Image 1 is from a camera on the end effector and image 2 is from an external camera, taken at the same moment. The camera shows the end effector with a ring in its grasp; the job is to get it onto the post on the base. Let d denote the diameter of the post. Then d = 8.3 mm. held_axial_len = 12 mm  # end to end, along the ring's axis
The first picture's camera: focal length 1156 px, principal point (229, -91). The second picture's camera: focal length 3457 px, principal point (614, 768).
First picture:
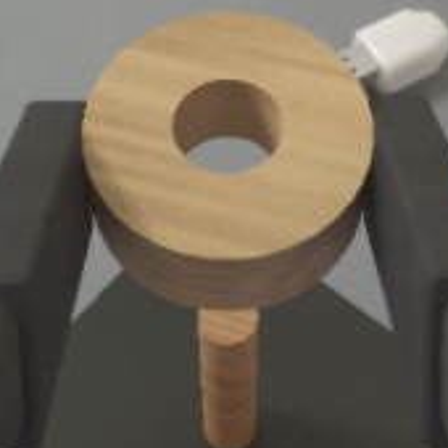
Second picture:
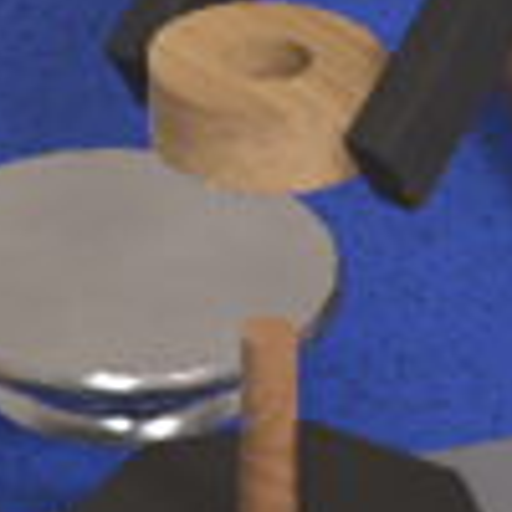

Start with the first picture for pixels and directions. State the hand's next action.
It's lined up and straight, so slide it straight on.
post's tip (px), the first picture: (228, 315)
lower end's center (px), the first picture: (228, 181)
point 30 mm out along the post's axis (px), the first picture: (226, 201)
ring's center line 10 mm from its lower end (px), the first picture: (227, 134)
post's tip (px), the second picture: (269, 331)
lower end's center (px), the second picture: (266, 134)
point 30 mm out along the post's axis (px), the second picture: (272, 150)
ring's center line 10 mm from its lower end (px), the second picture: (267, 70)
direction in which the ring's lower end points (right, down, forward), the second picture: [-0.07, 0.77, 0.63]
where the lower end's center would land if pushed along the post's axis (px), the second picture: (263, 333)
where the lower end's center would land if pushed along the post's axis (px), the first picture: (229, 308)

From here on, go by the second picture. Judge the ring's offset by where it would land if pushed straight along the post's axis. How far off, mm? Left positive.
1 mm
